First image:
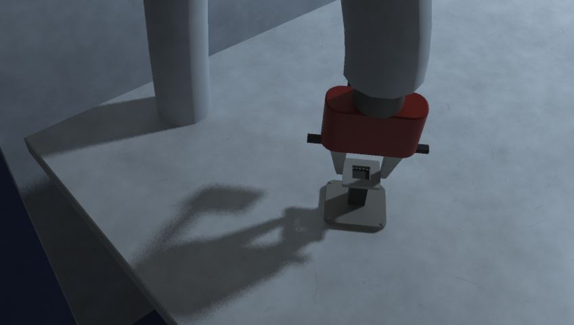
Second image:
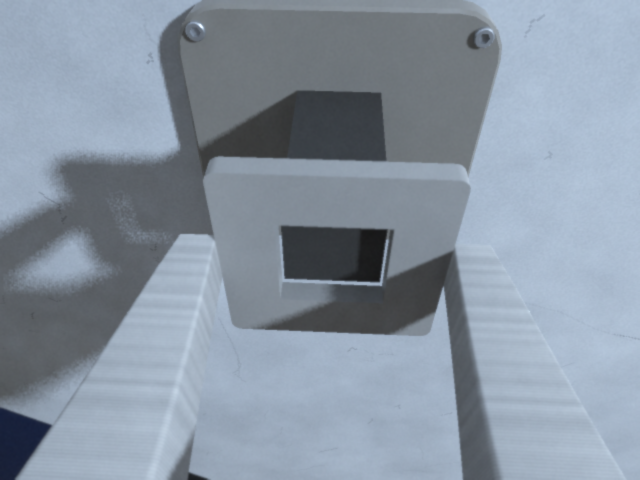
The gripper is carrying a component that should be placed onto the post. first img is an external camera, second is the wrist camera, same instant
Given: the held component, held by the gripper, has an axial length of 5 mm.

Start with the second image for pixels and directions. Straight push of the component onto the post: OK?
Yes. It's lined up and straight, so slide it straight on.
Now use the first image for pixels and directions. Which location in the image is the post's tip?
(360, 175)
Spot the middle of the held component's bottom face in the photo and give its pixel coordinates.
(360, 175)
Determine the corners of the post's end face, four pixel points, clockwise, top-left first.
(352, 168), (369, 169), (369, 182), (352, 180)
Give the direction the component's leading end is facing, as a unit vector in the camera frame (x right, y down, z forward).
[-0.04, 0.70, 0.71]
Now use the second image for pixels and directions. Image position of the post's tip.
(333, 247)
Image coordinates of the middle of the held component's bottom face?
(333, 249)
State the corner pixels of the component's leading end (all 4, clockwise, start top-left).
(206, 155), (468, 163), (426, 319), (236, 311)
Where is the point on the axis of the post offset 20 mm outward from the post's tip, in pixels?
(330, 331)
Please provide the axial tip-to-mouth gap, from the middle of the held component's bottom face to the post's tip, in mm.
0.2
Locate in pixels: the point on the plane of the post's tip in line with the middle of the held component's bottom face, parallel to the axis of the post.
(333, 248)
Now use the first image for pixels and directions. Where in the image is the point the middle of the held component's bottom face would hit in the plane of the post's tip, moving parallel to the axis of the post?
(360, 175)
